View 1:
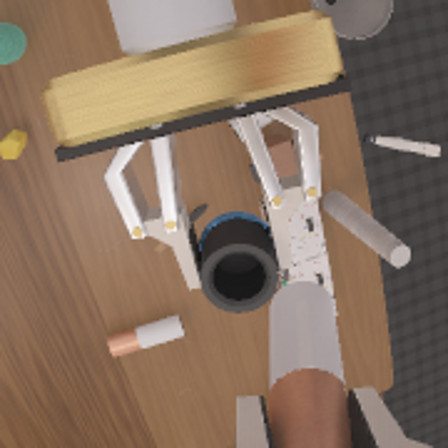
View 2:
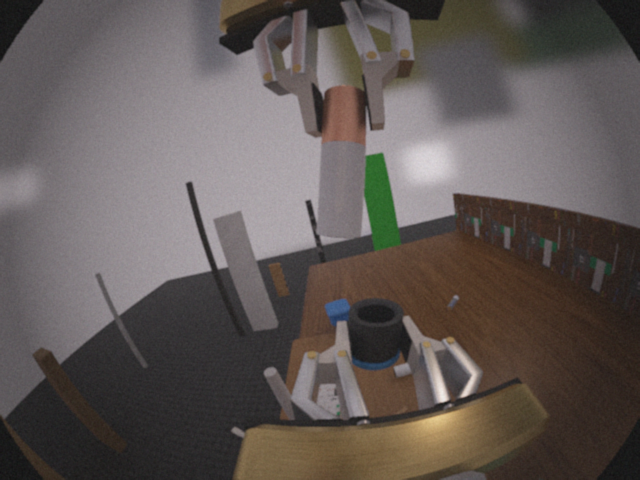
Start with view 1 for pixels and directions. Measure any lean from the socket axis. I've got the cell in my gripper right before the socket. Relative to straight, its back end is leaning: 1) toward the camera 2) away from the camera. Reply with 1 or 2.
2
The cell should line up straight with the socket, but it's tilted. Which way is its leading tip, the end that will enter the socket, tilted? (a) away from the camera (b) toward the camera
b
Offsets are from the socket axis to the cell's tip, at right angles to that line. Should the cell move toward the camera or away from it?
away
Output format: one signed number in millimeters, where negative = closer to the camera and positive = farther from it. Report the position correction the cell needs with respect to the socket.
12.5
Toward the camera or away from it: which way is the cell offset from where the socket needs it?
Toward
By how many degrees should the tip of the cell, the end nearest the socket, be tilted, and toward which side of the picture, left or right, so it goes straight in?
5.5° to the left
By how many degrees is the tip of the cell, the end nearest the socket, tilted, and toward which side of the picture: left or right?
5.5° to the right
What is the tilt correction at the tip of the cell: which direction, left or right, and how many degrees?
Left, 5.5°
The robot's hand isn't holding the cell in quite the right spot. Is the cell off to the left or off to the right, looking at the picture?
It's off to the right.
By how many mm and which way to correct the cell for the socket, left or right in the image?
21.3 mm left
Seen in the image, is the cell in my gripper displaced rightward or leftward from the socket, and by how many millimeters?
Rightward, 21.3 mm
